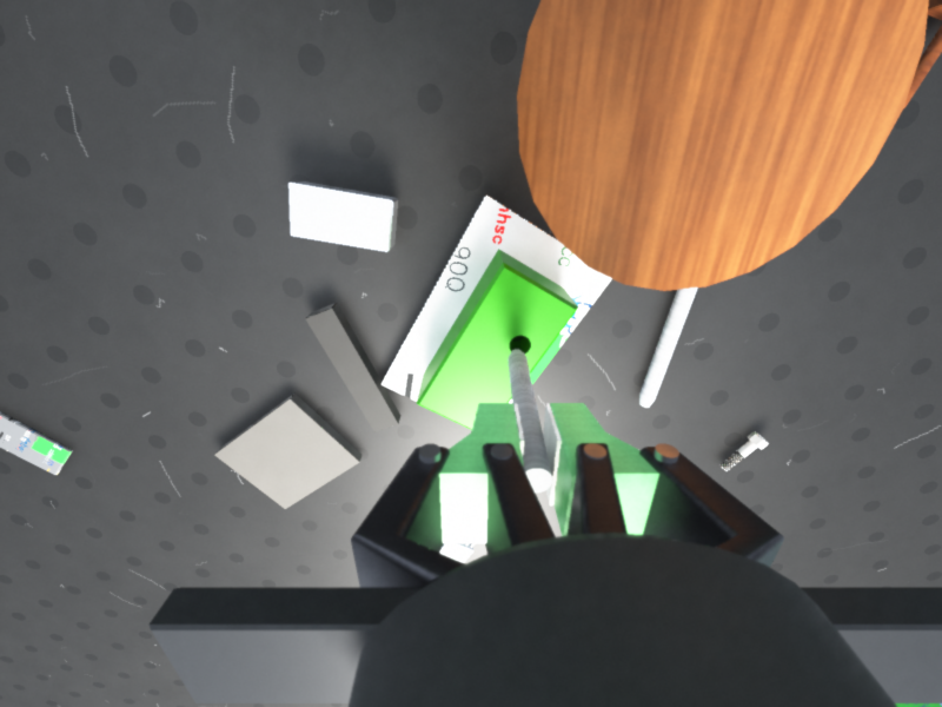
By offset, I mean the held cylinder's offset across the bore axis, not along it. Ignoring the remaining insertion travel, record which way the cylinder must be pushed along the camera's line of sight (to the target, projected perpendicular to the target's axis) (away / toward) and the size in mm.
Toward, 2.7 mm

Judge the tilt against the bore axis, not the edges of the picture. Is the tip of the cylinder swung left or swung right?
It's swung right.

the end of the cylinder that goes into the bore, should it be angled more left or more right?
left

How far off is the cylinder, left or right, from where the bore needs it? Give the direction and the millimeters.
2.3 mm left

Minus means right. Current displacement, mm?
2.3 mm

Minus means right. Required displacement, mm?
-2.3 mm
